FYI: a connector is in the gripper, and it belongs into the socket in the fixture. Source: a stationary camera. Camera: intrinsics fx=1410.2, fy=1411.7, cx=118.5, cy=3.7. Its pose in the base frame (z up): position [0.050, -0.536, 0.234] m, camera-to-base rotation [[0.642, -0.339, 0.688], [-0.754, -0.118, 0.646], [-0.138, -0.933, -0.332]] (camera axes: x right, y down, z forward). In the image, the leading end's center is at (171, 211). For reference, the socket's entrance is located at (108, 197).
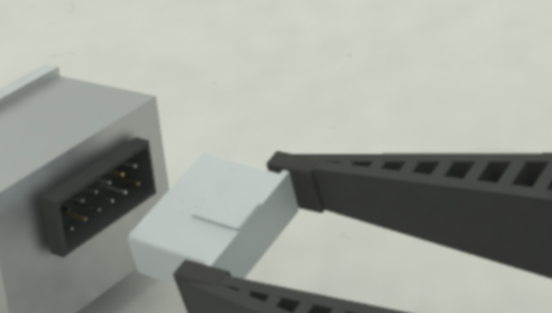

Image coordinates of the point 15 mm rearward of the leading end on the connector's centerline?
(213, 224)
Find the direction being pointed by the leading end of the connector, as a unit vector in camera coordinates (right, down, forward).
[-0.77, -0.16, 0.62]
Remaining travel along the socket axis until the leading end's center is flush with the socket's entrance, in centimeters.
1.76 cm
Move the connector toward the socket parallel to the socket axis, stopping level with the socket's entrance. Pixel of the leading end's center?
(125, 198)
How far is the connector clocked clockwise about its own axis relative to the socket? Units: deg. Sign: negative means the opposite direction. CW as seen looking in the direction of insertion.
-13.9
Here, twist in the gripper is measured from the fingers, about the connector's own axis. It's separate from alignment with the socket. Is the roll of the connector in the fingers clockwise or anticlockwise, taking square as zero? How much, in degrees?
0.0°
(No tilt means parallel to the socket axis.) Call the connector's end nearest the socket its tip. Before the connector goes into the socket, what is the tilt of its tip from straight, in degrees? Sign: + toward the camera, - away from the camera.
+2.1°
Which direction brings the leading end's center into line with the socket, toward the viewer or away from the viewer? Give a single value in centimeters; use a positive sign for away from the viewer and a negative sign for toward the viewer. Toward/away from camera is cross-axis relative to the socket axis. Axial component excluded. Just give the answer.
-0.80
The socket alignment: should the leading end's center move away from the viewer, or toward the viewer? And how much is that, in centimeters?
0.80 cm toward
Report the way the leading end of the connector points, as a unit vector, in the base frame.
[-0.01, 1.00, 0.05]
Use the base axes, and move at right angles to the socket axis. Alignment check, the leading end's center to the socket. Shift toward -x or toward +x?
-x
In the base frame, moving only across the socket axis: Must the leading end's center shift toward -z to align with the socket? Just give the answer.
no
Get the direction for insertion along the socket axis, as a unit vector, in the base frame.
[0.00, 1.00, 0.00]
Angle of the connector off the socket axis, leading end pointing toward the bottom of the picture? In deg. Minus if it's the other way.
-1.9
